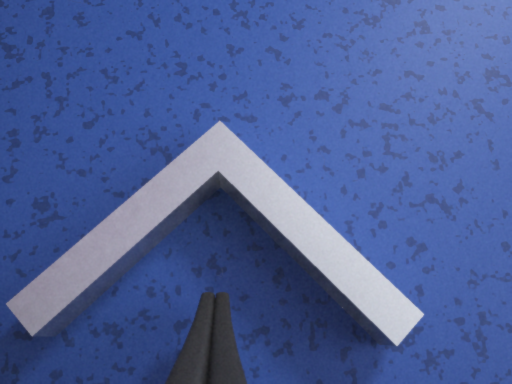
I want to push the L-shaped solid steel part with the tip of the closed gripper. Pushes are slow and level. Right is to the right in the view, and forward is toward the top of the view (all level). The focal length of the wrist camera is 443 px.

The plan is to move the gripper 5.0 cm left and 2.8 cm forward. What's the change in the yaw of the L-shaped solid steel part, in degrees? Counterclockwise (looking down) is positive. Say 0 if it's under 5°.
-15

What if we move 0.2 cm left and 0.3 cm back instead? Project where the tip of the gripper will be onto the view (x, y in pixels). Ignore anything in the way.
(209, 315)

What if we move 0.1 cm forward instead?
(214, 305)
